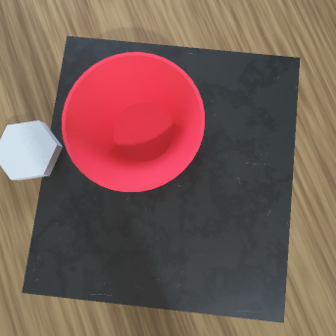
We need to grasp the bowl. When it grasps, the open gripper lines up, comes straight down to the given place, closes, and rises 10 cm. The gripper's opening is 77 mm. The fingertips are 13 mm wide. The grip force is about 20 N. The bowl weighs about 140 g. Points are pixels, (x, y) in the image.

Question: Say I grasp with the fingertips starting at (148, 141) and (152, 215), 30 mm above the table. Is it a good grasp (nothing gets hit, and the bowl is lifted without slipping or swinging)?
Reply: No
